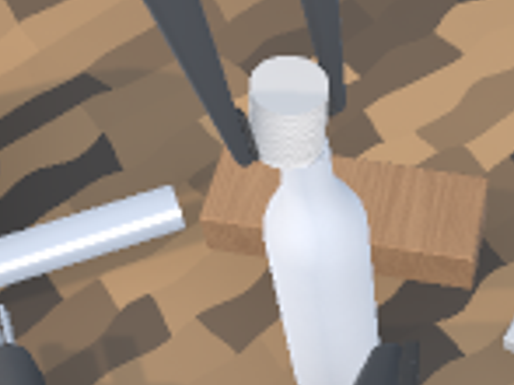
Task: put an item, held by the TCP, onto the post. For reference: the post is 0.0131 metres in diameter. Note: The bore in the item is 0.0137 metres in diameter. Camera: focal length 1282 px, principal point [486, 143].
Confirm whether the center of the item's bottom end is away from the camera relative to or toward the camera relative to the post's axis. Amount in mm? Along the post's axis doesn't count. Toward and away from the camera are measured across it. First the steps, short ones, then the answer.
Lower end at [286, 140], post at [302, 145]
Gap along the axis ≈ 5.8 mm
Pushed straight on, it lands at [289, 153]
Its miss has a component of 5.5 px toward the camera
Scale that way ≈ 3.27 px/mm
Offset = 5.5 / 3.27 = 1.7 mm
Final answer: 1.7 mm toward
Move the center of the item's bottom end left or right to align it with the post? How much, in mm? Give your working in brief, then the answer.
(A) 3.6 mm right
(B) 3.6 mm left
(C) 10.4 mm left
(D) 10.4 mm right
Lower end at [286, 140], post at [302, 145]
Gap along the axis ≈ 5.8 mm
Pushed straight on, it lands at [289, 153]
Its miss has a component of 14.5 px left
Scale that way ≈ 4.04 px/mm
Offset = 14.5 / 4.04 = 3.6 mm
Final answer: A
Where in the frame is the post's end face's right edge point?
[328, 141]
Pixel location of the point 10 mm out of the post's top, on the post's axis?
[299, 122]
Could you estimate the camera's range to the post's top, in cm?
32.5 cm
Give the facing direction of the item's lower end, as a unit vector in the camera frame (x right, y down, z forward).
[-0.15, 0.62, 0.77]
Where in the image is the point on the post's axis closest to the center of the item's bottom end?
[300, 132]
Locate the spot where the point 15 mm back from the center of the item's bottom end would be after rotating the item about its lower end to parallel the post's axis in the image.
[280, 103]
